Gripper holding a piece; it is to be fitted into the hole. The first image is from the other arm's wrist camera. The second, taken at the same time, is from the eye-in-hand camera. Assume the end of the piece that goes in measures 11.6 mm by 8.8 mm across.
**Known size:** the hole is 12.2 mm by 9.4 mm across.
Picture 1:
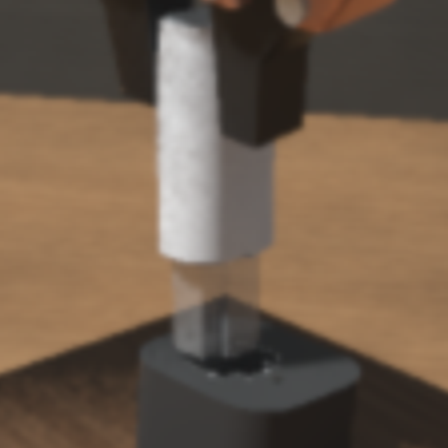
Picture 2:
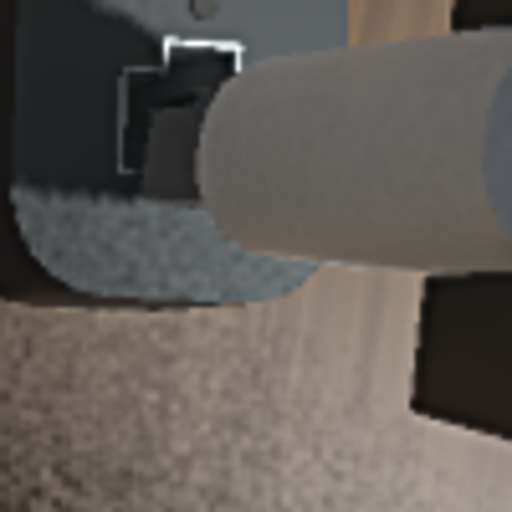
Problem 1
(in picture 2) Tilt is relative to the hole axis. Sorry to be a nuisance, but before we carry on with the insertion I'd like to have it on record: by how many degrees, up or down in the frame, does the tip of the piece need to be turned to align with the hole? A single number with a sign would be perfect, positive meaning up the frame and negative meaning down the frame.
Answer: -5°
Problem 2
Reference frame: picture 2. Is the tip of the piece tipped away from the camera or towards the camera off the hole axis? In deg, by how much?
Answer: away, 2°
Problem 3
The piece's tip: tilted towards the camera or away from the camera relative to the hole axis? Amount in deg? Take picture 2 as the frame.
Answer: away, 2°
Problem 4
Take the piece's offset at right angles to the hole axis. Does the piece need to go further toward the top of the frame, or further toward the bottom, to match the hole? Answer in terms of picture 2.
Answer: Further toward the top
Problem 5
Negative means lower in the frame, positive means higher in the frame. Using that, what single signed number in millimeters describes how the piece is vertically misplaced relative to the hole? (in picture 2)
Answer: -3.2 mm
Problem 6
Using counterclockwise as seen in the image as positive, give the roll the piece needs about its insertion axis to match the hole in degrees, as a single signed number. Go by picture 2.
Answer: 4
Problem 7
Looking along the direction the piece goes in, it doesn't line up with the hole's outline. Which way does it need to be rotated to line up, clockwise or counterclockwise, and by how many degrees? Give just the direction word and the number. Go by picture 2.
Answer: counterclockwise 4
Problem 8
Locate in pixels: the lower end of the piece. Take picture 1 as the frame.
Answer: (216,345)
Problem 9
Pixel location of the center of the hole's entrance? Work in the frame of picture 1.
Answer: (233,359)
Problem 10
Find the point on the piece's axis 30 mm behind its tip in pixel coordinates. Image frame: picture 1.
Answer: (217,147)
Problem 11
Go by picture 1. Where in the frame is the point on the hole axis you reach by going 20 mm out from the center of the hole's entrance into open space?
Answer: (243,234)
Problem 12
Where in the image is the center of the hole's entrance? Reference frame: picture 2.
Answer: (200,125)
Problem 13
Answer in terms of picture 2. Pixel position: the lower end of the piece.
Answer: (216,166)
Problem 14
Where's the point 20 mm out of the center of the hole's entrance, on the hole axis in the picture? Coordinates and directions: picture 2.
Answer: (333,87)
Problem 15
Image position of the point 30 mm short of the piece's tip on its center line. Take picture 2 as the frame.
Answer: (433,160)
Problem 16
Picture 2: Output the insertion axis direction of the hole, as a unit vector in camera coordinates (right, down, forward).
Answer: [-0.29, -0.03, 0.96]
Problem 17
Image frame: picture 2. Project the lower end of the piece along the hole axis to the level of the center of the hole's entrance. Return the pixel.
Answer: (208,168)
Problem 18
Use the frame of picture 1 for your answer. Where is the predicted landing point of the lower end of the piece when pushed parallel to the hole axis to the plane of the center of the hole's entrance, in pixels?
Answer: (216,354)
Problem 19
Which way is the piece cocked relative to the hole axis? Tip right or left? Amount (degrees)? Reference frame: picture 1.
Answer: right, 4°
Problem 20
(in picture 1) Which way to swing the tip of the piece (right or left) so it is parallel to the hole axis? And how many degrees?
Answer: left, 4°
